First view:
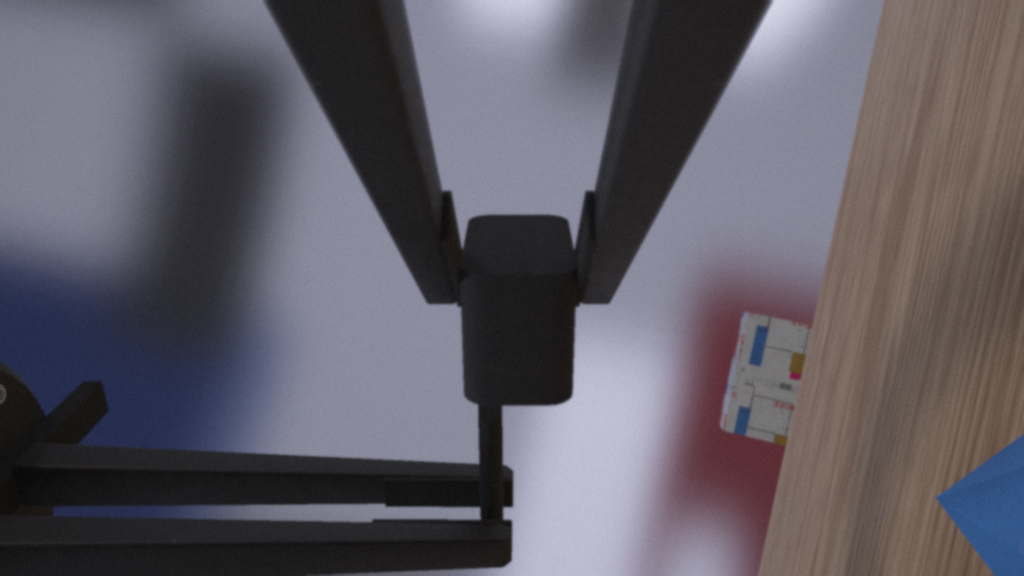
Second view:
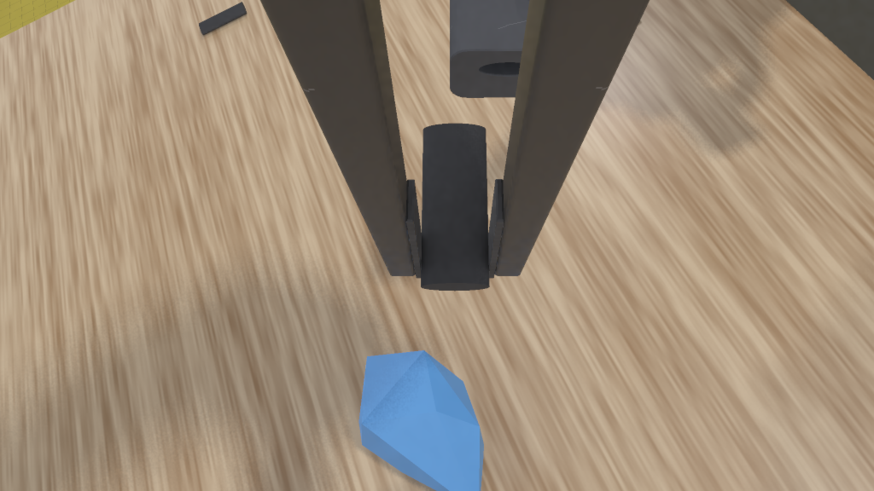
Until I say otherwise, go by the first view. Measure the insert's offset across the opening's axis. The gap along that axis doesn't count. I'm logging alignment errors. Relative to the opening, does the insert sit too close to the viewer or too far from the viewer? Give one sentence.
It sits too far from the viewer.
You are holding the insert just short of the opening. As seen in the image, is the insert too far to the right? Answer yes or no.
No
